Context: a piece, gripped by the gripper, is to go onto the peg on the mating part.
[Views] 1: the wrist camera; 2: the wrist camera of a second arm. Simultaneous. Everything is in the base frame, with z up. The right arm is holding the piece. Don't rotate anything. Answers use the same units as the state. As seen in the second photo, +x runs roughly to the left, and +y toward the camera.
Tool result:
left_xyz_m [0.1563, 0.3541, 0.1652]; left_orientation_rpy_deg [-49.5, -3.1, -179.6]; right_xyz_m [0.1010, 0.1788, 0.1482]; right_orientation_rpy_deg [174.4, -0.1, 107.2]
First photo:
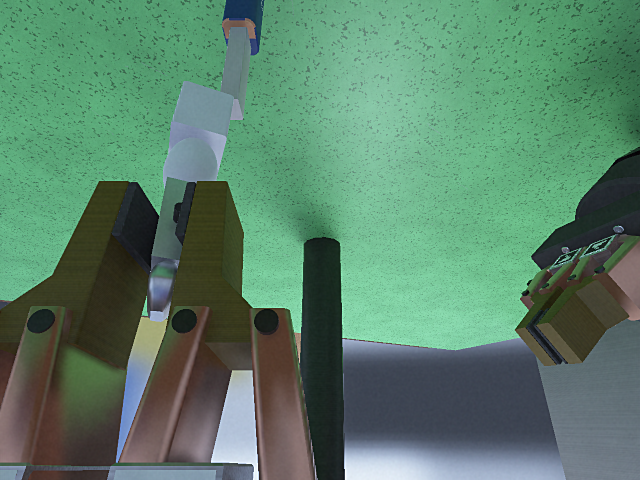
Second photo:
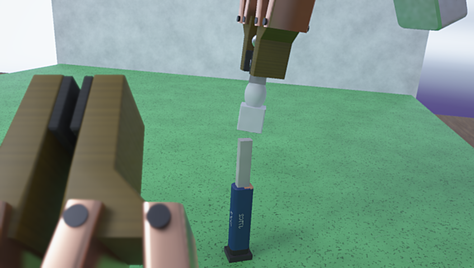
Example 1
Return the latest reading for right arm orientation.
[174.4, -0.1, 107.2]
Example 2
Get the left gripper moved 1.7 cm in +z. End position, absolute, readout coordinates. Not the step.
[0.1563, 0.3541, 0.1822]
